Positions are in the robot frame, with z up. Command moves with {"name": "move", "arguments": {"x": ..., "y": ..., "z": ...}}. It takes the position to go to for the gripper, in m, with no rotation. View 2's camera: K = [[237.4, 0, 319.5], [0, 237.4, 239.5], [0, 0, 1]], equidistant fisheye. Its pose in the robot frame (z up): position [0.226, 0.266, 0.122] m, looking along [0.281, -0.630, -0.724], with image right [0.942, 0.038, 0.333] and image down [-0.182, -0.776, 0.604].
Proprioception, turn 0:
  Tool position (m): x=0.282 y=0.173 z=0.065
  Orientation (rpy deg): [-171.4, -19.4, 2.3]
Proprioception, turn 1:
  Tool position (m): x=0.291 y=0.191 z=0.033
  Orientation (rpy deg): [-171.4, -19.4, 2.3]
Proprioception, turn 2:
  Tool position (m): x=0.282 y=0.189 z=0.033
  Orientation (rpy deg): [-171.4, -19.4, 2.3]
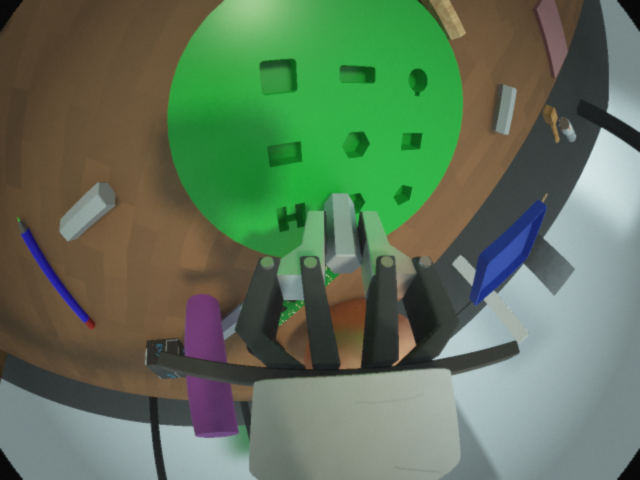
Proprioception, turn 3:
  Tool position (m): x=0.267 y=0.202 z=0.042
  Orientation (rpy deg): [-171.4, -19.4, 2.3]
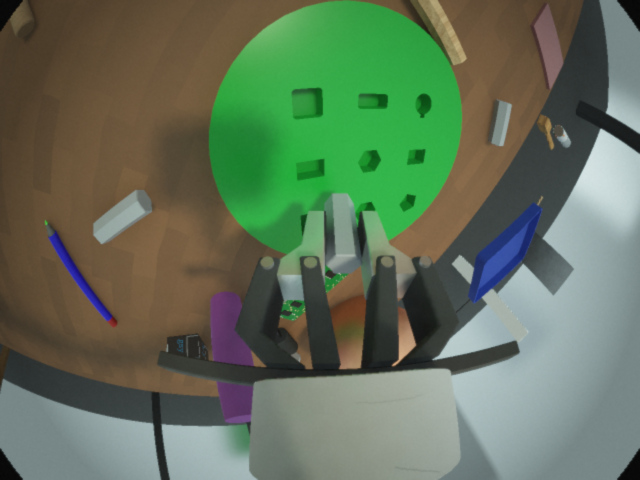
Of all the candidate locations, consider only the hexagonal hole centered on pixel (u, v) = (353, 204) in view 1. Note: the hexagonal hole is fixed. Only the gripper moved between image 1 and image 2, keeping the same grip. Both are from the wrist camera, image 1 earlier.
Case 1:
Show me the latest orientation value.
[-171.4, -19.4, 2.3]
